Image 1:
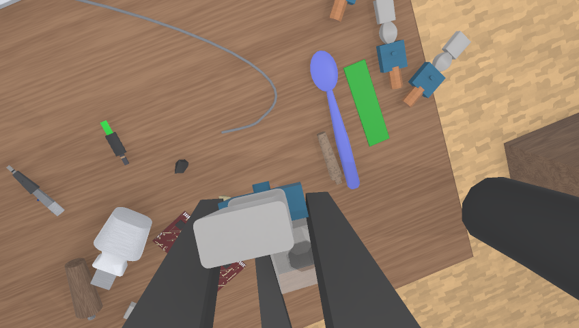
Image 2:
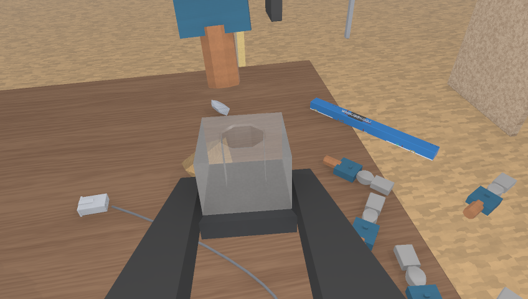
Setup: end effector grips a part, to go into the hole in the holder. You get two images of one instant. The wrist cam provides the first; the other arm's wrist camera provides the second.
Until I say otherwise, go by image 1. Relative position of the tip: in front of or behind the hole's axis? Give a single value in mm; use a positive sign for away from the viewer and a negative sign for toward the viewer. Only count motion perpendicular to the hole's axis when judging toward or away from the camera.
-31.5
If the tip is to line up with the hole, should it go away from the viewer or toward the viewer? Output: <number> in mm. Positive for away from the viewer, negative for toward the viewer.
31.5
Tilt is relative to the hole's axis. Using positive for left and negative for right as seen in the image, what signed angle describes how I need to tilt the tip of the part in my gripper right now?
3°
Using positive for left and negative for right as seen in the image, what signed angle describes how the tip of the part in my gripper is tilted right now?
-3°
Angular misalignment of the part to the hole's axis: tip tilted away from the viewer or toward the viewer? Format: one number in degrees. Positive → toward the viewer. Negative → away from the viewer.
-12
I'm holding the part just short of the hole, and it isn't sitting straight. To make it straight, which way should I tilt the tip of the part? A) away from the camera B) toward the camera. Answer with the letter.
B
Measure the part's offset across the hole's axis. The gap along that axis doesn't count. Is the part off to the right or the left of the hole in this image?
The left
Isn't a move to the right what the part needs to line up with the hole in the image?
Yes
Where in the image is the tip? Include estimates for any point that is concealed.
[272, 198]
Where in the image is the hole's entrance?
[304, 257]
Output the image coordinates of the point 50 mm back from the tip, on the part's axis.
[262, 211]
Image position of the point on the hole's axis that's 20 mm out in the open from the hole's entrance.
[310, 278]
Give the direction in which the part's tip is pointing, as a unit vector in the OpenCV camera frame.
[0.02, 0.03, 1.00]
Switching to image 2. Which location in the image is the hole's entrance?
[242, 135]
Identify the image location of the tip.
[224, 85]
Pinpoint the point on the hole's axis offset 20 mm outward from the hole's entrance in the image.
[237, 76]
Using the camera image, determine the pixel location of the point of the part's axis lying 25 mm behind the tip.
[214, 17]
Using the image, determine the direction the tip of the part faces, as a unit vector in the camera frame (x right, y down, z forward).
[0.11, 0.93, 0.35]
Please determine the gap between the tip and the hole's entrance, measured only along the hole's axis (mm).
4.7 mm
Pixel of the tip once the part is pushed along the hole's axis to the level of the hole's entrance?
[225, 96]
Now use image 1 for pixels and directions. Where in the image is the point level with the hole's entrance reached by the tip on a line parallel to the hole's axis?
[271, 195]
